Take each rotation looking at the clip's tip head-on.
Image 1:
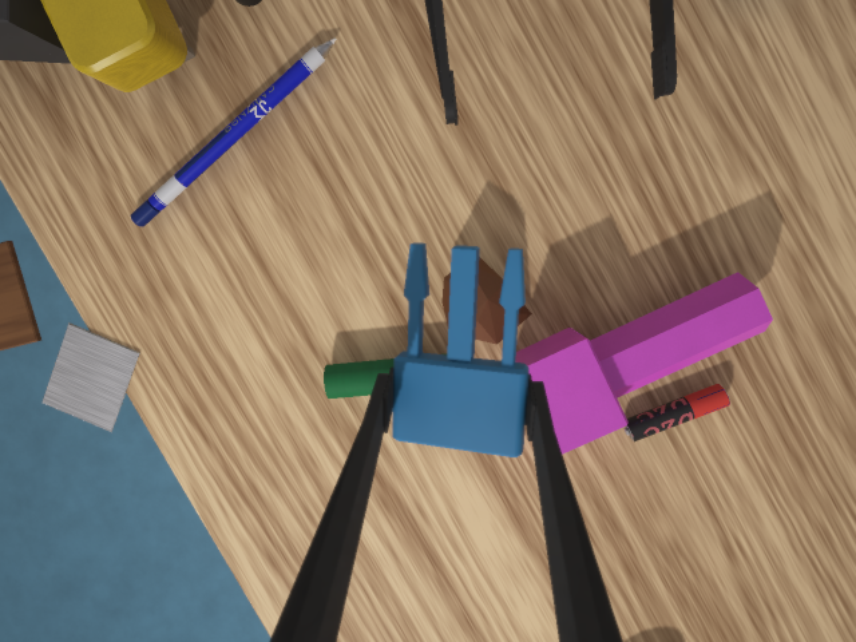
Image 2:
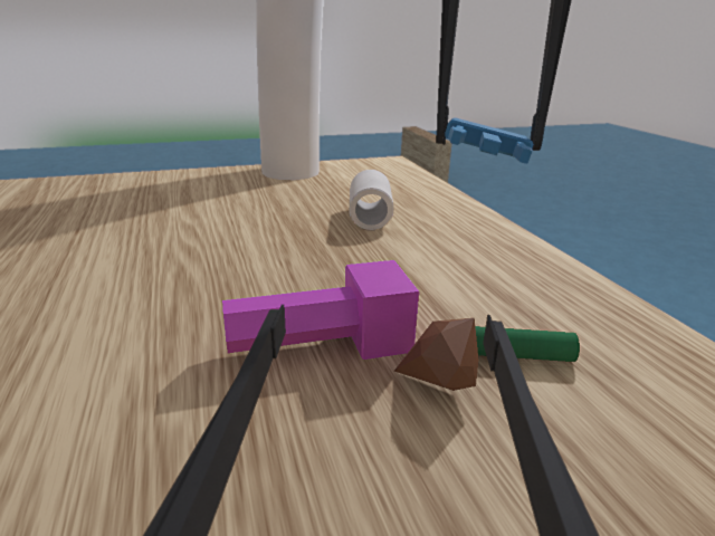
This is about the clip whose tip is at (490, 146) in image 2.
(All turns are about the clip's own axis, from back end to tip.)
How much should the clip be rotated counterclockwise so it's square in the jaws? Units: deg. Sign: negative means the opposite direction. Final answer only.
11
